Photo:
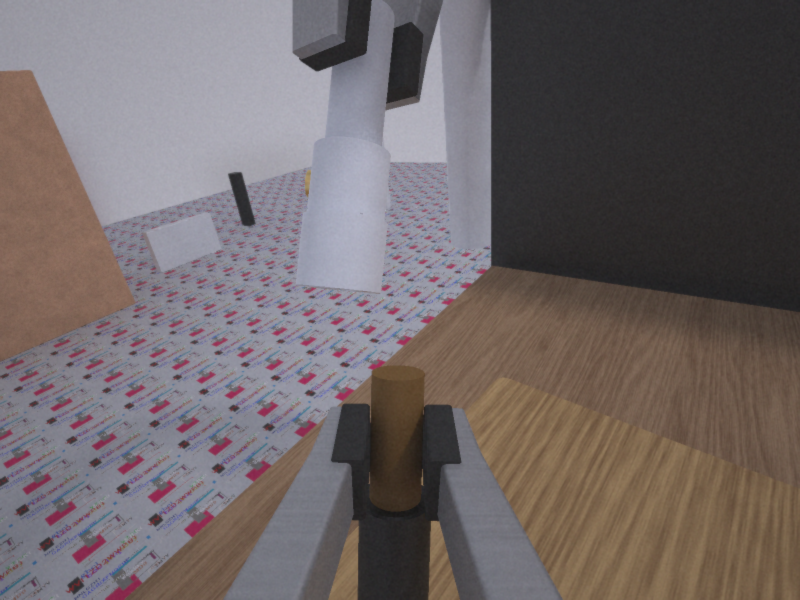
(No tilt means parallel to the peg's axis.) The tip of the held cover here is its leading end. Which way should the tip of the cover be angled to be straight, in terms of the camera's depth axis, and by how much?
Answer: Away from the camera, 6°
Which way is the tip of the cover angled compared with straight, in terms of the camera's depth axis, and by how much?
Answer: Toward the camera, 6°
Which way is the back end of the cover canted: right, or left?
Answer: It's canted right.
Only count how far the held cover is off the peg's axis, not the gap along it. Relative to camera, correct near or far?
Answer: Near
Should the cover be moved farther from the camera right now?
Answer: No
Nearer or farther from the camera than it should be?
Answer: farther
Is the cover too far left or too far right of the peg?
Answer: left
